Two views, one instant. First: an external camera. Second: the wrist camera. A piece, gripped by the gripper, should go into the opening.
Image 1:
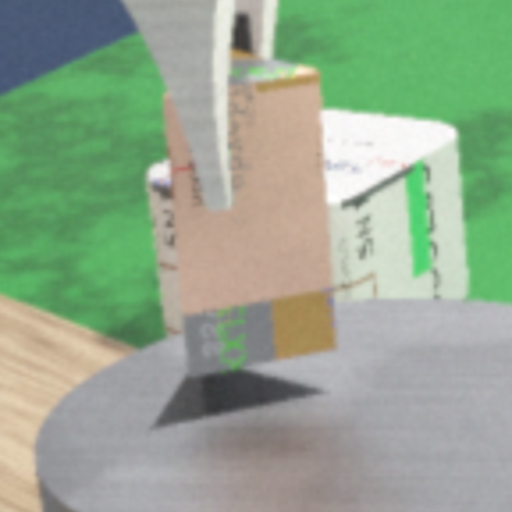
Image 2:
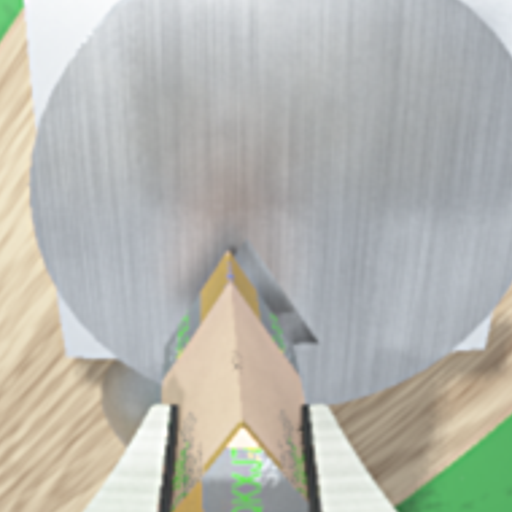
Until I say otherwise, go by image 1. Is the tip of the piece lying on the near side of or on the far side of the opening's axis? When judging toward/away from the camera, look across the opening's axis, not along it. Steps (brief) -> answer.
Image 1: tip at [250, 346], opening at [226, 392]
Image 2: tip at [228, 315], opening at [246, 311]
Let g be the gap along the axis, d the offset away from image 1's camera, and s the offset to the right in image 1
s ≈ 5.3 mm
In image 1 it looks 7.6 mm out along the axis: 0.92 g + 0.38 d = 7.6
In image 2 it looks -3.7 mm across the axis (right is positive): -0.97 d - 0.26 s = -3.7
Solving: g = 7.3 mm, d = 2.4 mm
So: Far side
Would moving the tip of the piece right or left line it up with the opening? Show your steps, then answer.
Tip at [250, 346], opening at [226, 392]
Gap along the axis ≈ 7.2 mm
Pushed straight in, it lands at [254, 383]
Its miss has a component of 29.6 px right
Scale that way ≈ 5.57 px/mm
Offset = 29.6 / 5.57 = 5.3 mm
So: Left
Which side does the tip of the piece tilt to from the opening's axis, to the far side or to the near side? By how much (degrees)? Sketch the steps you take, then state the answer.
Tip at [250, 346]
30 mm back along its center line: [238, 189]
If it were straight, that would be at [232, 186]
The difference has a component of 2.8 px to the near side
At about 1.83 px/mm, that's 2.8 / 1.83 = 1.5 mm
Its tail end leans asin(1.5 / 30) = 3° that way, so its tip points to the far side
So: Far side, 3 deg
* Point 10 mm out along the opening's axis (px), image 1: [219, 340]
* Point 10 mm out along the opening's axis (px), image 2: [247, 339]
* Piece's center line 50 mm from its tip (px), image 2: [242, 493]
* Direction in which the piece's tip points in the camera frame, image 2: [-0.05, -0.27, 0.96]
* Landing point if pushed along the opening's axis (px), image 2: [228, 295]
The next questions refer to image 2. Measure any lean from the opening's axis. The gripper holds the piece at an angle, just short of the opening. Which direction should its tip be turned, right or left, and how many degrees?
Right, 2 degrees
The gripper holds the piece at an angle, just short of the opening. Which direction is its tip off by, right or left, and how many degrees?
Left, 2 degrees
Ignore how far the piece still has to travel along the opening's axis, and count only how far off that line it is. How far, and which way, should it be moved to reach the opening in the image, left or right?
3.8 mm right
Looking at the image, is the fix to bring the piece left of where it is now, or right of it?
The fix is to bring it right.
